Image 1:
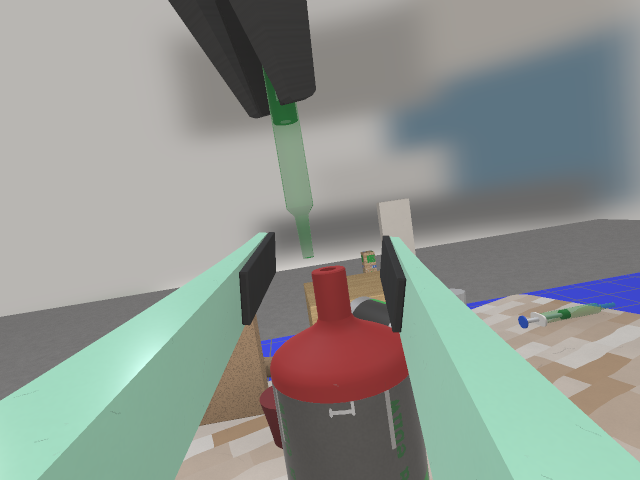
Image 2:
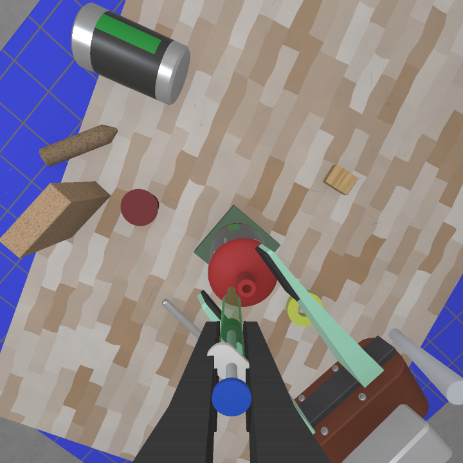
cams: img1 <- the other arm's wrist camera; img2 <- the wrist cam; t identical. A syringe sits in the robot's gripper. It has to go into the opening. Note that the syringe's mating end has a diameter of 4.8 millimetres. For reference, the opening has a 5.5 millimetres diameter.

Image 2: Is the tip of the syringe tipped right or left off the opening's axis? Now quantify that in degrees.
2 degrees right
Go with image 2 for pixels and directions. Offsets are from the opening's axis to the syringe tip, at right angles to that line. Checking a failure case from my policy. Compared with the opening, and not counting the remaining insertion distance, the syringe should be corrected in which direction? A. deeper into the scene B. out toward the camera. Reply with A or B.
A
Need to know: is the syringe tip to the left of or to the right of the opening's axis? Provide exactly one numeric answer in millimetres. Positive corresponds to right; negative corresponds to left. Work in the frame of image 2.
-8.9
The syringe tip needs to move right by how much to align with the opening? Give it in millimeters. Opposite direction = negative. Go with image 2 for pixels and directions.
8.9
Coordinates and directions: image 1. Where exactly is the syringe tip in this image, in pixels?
(308, 257)
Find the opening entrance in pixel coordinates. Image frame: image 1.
(328, 269)
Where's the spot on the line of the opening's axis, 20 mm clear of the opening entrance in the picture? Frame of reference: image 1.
(319, 209)
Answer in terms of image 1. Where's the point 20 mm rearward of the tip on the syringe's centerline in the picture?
(298, 200)
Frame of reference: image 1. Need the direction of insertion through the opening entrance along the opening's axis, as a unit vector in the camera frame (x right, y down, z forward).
[0.15, 0.98, 0.10]
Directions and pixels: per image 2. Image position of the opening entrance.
(246, 288)
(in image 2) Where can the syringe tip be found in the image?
(231, 289)
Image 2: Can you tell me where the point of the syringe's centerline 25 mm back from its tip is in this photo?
(231, 306)
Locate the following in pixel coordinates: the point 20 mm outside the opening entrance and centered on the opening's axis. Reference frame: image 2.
(250, 302)
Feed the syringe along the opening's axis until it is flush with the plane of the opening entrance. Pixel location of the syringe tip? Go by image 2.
(231, 287)
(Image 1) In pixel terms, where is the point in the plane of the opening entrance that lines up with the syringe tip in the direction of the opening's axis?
(310, 268)
